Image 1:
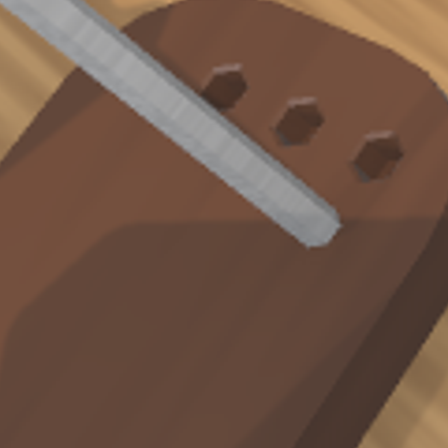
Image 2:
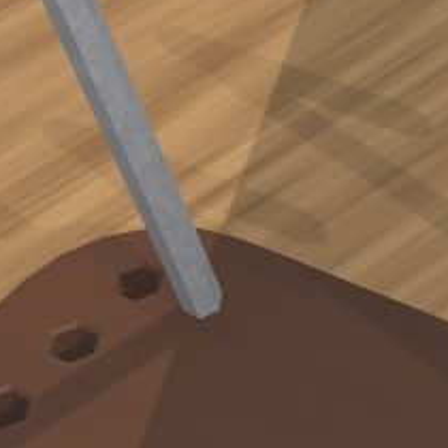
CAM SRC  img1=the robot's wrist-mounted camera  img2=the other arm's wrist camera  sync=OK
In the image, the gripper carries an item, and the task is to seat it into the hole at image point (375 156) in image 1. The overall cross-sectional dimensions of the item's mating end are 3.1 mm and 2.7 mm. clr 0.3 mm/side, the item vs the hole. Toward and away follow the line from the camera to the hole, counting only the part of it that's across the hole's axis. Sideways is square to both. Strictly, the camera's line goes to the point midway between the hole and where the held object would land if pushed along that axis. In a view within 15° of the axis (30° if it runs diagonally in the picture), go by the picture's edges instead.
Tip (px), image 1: [323, 230]
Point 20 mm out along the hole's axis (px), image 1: [235, 10]
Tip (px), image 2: [203, 303]
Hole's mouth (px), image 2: [137, 280]
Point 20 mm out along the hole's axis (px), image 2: [92, 64]
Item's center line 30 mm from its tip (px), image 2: [76, 15]
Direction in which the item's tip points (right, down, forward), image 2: [0.22, 0.64, 0.74]
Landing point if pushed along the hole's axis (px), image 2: [204, 307]
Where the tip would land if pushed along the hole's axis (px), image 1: [326, 232]
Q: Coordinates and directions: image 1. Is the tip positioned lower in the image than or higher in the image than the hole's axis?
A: Lower
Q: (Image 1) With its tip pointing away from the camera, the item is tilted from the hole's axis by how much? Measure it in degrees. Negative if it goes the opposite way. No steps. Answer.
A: -12
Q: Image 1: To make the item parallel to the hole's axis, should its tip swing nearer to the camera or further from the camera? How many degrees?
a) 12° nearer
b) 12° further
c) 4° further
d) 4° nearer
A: b
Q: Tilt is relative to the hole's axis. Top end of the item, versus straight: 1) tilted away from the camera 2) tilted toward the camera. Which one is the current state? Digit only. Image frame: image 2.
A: 2
